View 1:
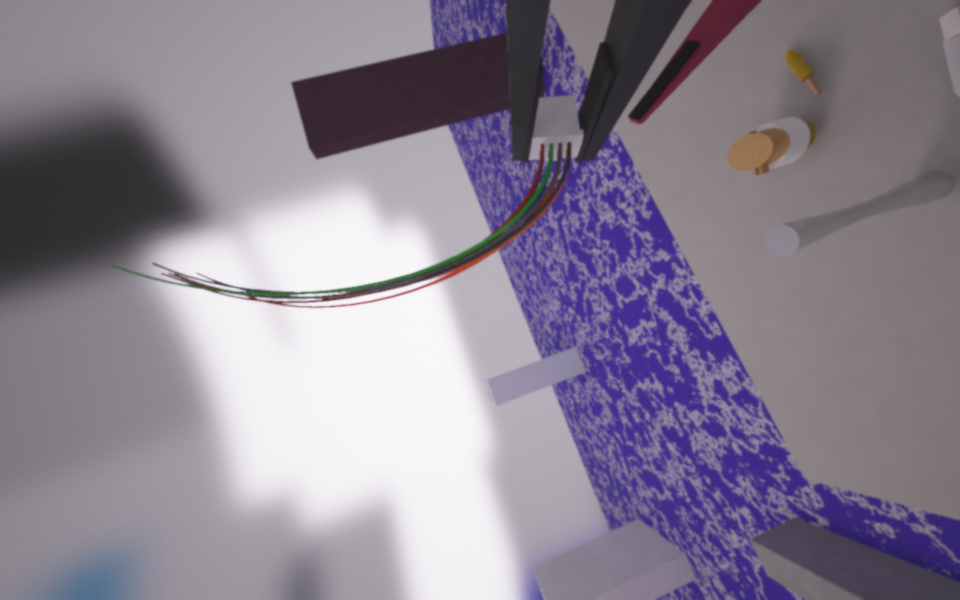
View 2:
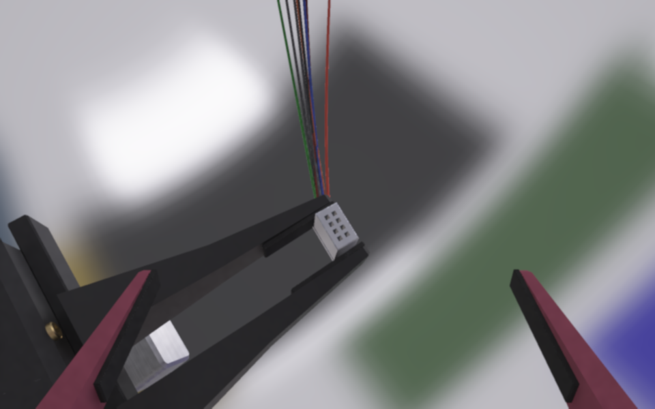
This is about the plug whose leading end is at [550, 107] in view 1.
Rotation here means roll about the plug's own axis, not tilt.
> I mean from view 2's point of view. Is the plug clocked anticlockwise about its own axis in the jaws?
no

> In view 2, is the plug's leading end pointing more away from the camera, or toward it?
toward

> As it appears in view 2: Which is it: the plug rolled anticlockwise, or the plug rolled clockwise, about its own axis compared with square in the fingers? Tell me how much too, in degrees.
clockwise, 4°
